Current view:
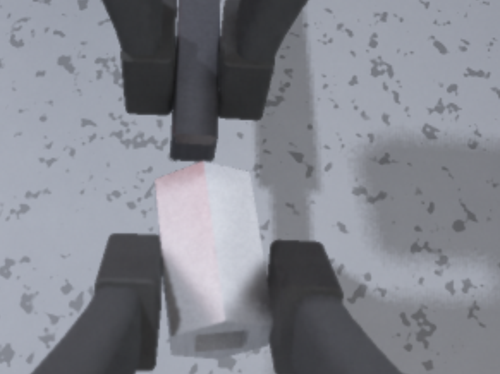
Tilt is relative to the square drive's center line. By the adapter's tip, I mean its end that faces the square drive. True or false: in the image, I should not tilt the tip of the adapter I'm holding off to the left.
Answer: True

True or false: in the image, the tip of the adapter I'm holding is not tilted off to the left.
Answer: False

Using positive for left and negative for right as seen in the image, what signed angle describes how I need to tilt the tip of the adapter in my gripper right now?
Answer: -8°

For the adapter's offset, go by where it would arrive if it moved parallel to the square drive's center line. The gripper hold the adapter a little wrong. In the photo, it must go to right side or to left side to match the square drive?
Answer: Left side

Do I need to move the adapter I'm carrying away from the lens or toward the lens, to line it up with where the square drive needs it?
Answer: I need to move it away from the lens.
